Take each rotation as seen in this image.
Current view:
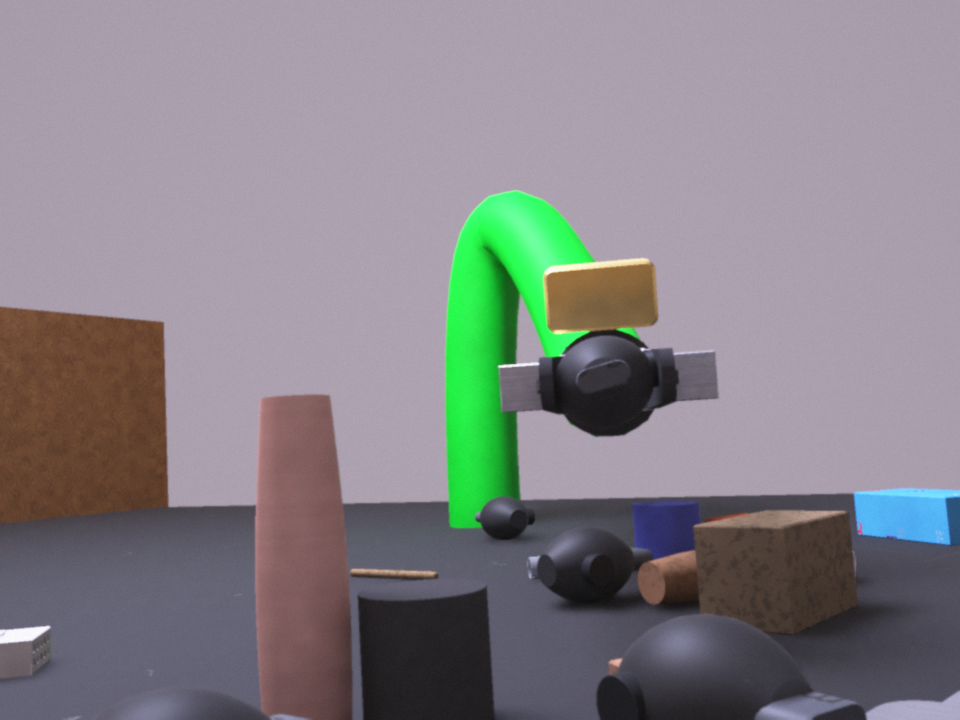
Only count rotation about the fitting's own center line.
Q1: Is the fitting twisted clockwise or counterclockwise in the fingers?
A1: Counterclockwise
